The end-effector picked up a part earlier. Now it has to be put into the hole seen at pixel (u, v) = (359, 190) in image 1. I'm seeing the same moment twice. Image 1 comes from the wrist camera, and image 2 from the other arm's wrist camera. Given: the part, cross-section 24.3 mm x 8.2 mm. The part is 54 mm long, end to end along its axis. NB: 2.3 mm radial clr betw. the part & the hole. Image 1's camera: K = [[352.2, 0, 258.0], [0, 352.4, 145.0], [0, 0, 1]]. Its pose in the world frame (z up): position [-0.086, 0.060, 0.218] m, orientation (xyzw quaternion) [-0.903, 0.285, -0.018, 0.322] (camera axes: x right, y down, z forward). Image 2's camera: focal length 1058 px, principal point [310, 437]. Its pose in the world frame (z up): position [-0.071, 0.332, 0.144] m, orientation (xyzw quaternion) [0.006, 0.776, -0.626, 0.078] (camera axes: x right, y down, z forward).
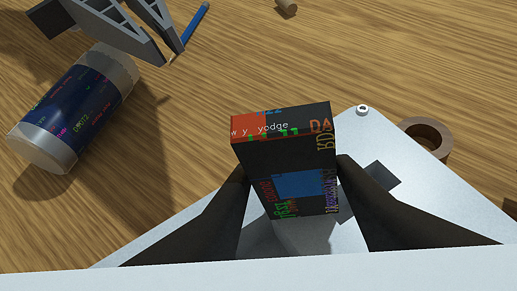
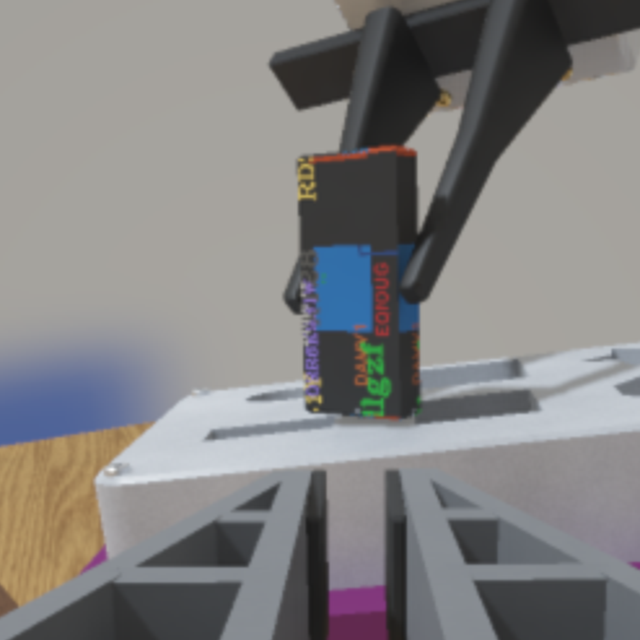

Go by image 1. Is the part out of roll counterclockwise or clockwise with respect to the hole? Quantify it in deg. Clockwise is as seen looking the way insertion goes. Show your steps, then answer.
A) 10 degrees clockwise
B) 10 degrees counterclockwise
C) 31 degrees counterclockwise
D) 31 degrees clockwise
Across its leading end, its midline runs from [272, 209] to [334, 203]
Matched to the hole, that would run from [277, 225] to [328, 188]
So it's rolled about 31° clockwise
Answer: D
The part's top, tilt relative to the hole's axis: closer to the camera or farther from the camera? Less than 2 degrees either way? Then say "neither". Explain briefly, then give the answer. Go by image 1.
If it were straight, the part would be seen about 27° from end-on
It's seen about 22° from end-on
Its top leans 27 - 22 = 5° closer to the camera, so its leading end points farther from the camera
Answer: closer
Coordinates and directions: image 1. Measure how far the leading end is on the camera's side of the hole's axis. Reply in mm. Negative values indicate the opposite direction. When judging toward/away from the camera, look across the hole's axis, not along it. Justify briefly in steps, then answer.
Image 1: leading end at [303, 206], hole at [359, 190]
Image 2: leading end at [361, 414], hole at [270, 428]
Let g be the gap along the axis, d the offset away from image 1's camera, and s the offset to the right in image 1
s ≈ -20.1 mm
In image 1 it looks -9.2 mm out along the axis: 0.49 g + 0.86 d + 0.13 s = -9.2
In image 2 it looks 0.3 mm out along the axis: 0.98 g - 0.12 d + 0.14 s = 0.3
Solving: g = 2.1 mm, d = -8.9 mm
Answer: +8.9
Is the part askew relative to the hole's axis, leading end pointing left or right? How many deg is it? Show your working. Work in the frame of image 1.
Leading end at [303, 206]
50 mm back along its center line: [282, 130]
If it were straight, that would be at [292, 115]
The difference has a component of 9.0 px left
At about 4.03 px/mm, that's 9.0 / 4.03 = 2.2 mm
Its top leans asin(2.2 / 50) = 3° that way, so its leading end points right
Answer: 3 degrees right
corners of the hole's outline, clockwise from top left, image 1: [317, 199], [377, 159], [402, 182], [340, 225]
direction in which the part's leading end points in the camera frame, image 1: [0.21, 0.52, 0.83]
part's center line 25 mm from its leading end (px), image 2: [359, 296]
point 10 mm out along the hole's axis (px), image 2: [263, 384]
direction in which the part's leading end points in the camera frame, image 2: [0.03, 0.98, 0.17]
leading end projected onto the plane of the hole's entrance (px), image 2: [363, 424]
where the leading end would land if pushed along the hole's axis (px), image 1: [303, 209]
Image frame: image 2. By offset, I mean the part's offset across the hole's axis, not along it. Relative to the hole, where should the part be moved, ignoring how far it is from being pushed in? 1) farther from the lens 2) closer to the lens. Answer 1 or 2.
1
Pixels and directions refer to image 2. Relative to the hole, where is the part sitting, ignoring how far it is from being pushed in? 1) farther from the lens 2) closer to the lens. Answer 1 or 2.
2
